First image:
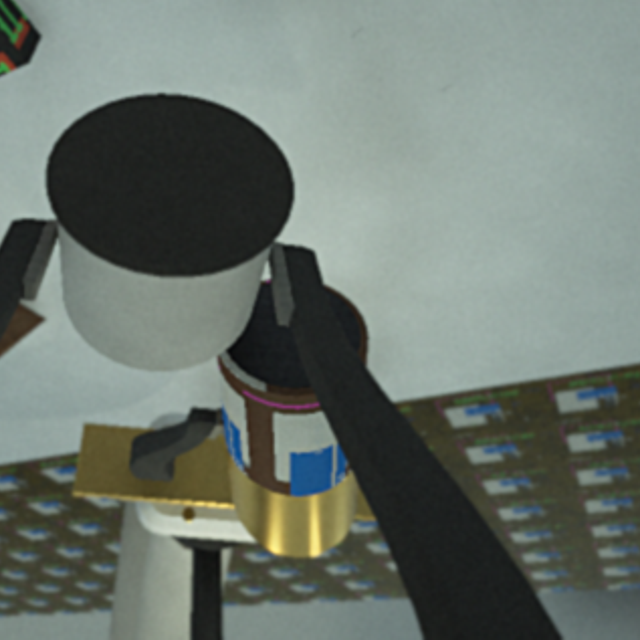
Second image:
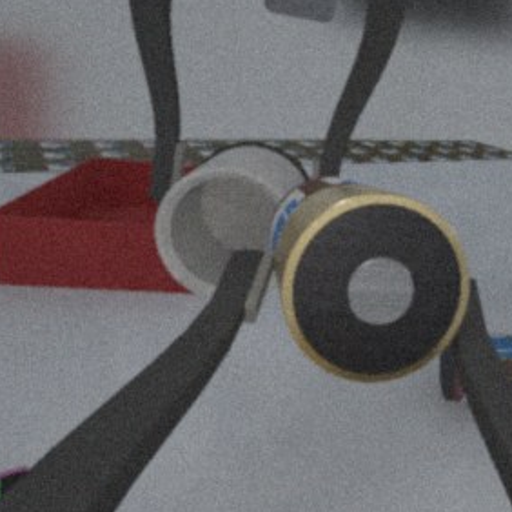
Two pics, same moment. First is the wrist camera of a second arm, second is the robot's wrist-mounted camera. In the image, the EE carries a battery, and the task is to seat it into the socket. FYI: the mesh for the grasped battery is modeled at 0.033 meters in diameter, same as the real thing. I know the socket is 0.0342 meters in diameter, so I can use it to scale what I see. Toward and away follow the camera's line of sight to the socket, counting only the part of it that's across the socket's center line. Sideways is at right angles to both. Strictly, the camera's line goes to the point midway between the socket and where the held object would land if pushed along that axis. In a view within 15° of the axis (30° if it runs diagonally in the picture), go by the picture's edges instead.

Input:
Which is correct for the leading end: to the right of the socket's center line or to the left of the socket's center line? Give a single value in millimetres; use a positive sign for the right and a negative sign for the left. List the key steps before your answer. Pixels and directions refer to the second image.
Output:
Leading end at (329, 235), socket at (227, 237)
Gap along the axis ≈ 4.8 mm
Pushed straight in, it lands at (330, 230)
Its miss has a component of 87.4 px to the right
Scale that way ≈ 3.52 px/mm
Offset = 87.4 / 3.52 = 24.8 mm
Final answer: 24.8
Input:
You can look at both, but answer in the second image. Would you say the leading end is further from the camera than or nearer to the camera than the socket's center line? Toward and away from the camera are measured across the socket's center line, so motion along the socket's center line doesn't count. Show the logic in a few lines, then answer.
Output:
The second image: leading end at (329, 235), socket at (227, 237)
The first image: leading end at (289, 329), socket at (159, 280)
Let g be the gap along the axis, d the offset away from the second image's camera, and s the offset to the right in the second image
s ≈ 24.9 mm
In the second image it looks -16.7 mm out along the axis: 0.41 g + 0.89 d - 0.17 s = -16.7
In the first image it looks 7.2 mm out along the axis: 0.57 g - 0.76 d - 0.32 s = 7.2
Solving: g = 4.9 mm, d = -16.3 mm
Final answer: Nearer
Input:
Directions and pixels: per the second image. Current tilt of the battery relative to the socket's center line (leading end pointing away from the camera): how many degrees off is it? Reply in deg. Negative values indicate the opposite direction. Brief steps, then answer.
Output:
Leading end at (329, 235)
50 mm back along its center line: (366, 275)
If it were straight, that would be at (306, 322)
The difference has a component of 64.2 px nearer to the camera
At about 4.9 px/mm, that's 64.2 / 4.9 = 13.1 mm
Its rear end leans asin(13.1 / 50) = 15° that way, so its leading end points further from the camera
Final answer: 15
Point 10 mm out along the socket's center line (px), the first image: (156, 306)
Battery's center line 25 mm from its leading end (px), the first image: (291, 403)
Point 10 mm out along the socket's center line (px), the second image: (217, 249)
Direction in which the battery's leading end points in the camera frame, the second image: [-0.24, -0.09, 0.97]
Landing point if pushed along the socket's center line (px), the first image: (294, 316)
